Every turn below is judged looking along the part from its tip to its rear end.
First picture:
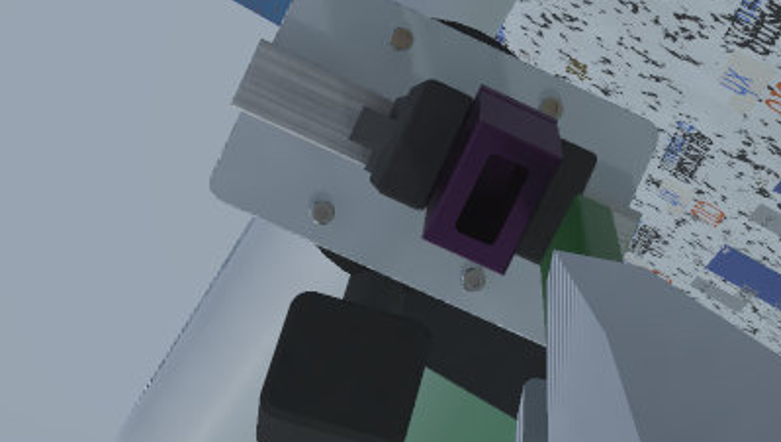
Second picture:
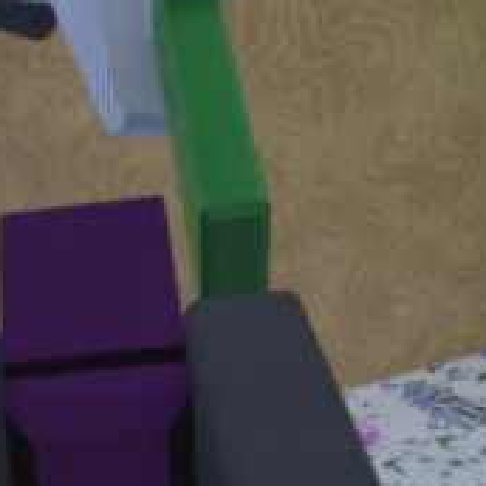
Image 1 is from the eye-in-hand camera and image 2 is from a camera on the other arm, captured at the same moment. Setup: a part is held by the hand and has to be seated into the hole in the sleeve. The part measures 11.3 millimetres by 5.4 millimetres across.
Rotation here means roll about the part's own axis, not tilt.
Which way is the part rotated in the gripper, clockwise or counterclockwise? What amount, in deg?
counterclockwise, 14°
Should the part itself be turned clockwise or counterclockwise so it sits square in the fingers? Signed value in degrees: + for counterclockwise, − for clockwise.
-14
